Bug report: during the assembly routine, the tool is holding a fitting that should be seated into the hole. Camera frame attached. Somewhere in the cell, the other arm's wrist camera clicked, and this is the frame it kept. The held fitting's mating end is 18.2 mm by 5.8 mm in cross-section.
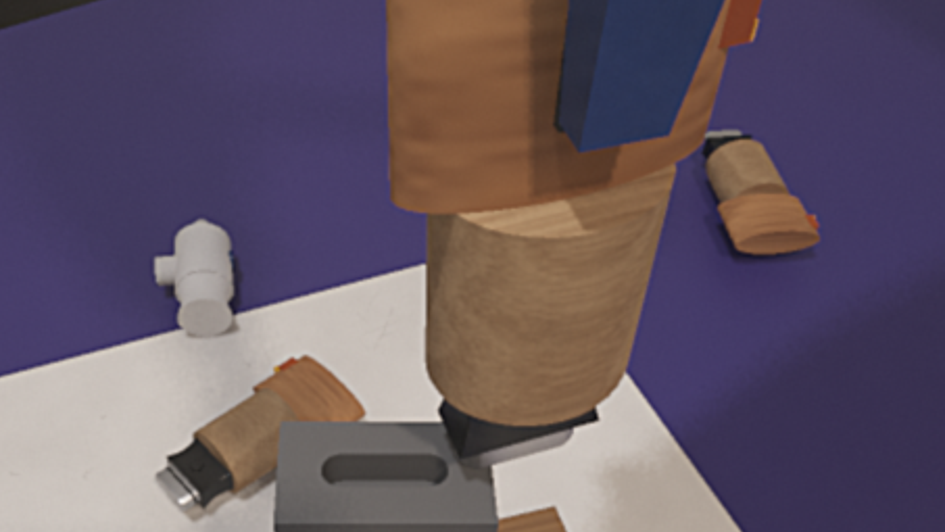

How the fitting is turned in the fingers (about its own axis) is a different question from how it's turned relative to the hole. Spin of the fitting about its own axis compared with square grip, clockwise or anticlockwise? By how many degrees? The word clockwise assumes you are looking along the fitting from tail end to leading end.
3° anticlockwise
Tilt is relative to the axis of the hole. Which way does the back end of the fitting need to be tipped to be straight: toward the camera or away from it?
The back end needs to be tipped away from the camera.
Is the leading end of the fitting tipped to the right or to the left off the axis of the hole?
Right
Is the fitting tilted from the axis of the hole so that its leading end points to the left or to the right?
Right
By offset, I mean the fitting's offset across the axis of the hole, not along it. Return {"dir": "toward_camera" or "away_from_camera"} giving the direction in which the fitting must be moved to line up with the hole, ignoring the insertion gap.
{"dir": "toward_camera"}
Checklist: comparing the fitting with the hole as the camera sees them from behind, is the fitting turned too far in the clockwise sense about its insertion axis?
No
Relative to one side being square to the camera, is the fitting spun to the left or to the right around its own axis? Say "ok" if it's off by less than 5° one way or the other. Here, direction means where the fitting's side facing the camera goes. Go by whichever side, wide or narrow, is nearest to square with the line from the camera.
Right
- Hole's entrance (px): (384, 470)
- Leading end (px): (513, 443)
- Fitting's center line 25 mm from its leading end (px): (529, 323)
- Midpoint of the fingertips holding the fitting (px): (571, 85)
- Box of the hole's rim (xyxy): [321, 453, 448, 486]
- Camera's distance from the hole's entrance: 14.3 cm
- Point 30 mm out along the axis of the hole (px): (387, 315)
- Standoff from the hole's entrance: 0.6 mm
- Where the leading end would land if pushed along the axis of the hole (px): (513, 445)
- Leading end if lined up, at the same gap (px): (384, 467)
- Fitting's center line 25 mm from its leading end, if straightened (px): (535, 317)
